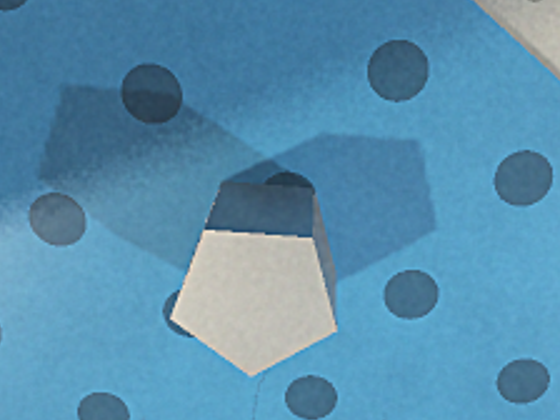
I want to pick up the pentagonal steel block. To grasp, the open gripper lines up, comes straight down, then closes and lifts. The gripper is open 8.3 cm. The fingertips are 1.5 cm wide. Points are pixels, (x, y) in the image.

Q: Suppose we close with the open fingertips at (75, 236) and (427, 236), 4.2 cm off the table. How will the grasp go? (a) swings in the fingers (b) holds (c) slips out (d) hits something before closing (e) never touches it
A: e
